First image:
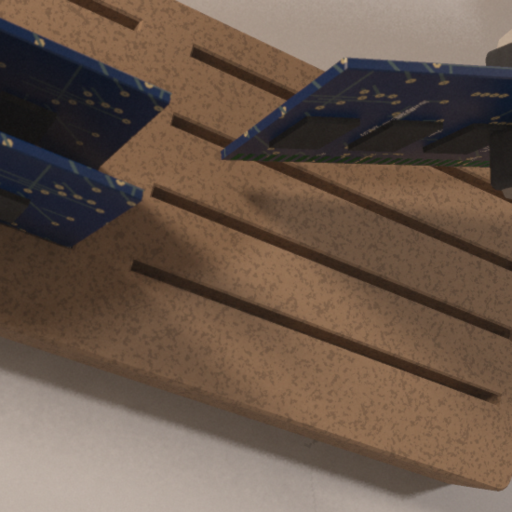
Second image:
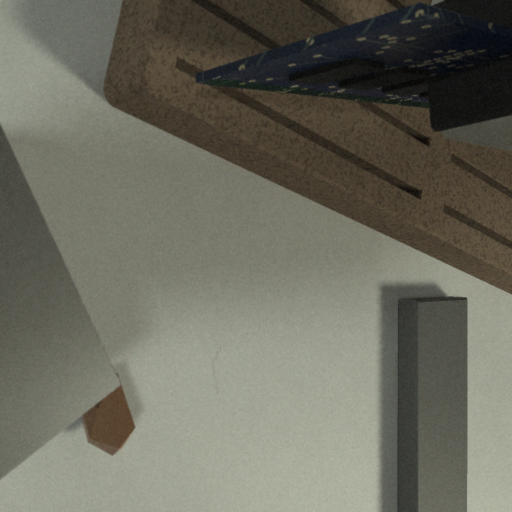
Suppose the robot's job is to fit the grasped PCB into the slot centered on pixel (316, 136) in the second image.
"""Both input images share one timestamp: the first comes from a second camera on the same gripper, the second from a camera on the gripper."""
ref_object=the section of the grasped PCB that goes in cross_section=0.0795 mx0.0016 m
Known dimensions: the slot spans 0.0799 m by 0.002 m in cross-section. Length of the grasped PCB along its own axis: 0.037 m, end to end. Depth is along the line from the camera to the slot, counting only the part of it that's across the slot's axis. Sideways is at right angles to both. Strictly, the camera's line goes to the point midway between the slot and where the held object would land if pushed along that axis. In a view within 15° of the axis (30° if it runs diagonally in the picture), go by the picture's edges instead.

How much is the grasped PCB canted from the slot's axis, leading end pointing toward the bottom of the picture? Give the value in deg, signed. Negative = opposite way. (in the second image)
-1

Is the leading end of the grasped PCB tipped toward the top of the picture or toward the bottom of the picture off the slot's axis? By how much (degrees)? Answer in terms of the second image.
up, 1 degree

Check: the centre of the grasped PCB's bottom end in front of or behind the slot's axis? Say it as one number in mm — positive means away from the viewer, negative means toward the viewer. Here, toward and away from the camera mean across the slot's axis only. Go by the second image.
-2

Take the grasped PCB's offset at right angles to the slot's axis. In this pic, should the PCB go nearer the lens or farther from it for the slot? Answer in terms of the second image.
Farther

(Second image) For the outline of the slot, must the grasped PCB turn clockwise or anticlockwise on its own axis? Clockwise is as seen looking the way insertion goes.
clockwise

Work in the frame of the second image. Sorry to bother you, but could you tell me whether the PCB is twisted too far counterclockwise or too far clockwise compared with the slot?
Counterclockwise

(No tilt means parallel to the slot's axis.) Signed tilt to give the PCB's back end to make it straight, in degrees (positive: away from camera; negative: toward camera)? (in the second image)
-4°
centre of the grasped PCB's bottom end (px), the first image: [423, 161]
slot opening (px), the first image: [376, 135]
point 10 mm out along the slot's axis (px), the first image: [415, 116]
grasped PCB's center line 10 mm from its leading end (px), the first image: [463, 143]
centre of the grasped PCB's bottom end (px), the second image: [333, 94]
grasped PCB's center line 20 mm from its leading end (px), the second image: [438, 70]
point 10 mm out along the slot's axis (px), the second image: [359, 128]
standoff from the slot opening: 7 mm
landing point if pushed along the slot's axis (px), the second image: [303, 102]
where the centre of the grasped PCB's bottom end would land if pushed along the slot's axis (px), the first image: [395, 173]
